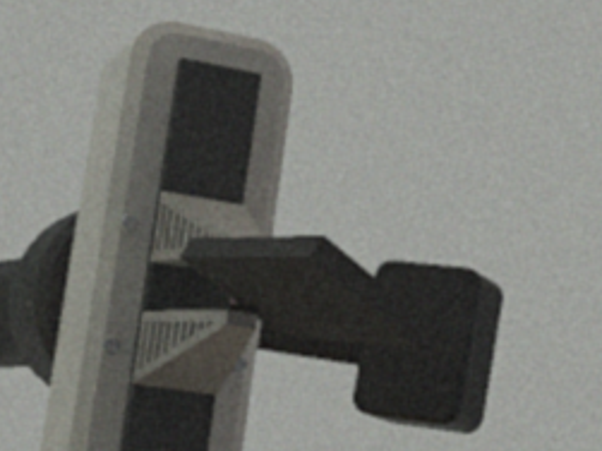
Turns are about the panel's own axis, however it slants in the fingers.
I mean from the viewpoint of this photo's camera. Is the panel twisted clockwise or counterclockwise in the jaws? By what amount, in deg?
27 degrees clockwise
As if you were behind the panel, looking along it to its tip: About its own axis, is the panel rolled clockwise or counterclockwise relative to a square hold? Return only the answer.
Counterclockwise
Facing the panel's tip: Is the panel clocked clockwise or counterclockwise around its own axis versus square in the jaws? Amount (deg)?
27 degrees clockwise
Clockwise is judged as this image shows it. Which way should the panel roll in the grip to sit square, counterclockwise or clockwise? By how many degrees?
27 degrees counterclockwise
